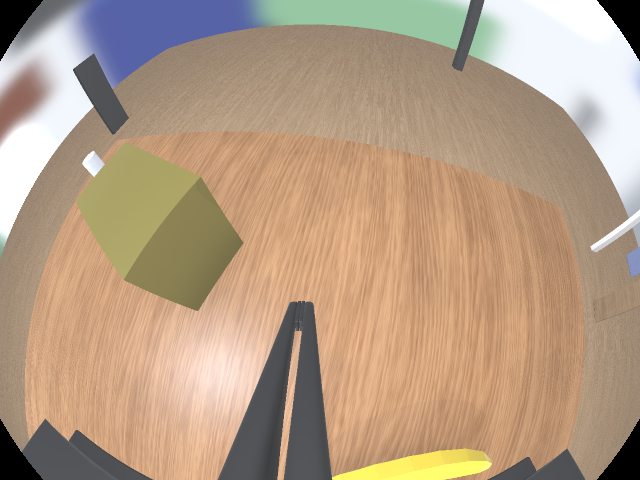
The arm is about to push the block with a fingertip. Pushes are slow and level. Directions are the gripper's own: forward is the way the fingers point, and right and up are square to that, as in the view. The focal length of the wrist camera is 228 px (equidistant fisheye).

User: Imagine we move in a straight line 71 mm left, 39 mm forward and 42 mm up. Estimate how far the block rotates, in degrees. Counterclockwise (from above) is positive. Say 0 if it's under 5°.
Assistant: 9

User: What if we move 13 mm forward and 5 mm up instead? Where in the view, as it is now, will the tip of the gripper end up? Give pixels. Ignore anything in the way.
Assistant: [302, 283]

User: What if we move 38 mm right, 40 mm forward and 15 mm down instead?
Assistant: [362, 290]

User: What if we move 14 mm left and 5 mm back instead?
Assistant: [271, 310]

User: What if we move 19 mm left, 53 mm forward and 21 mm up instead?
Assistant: [279, 236]
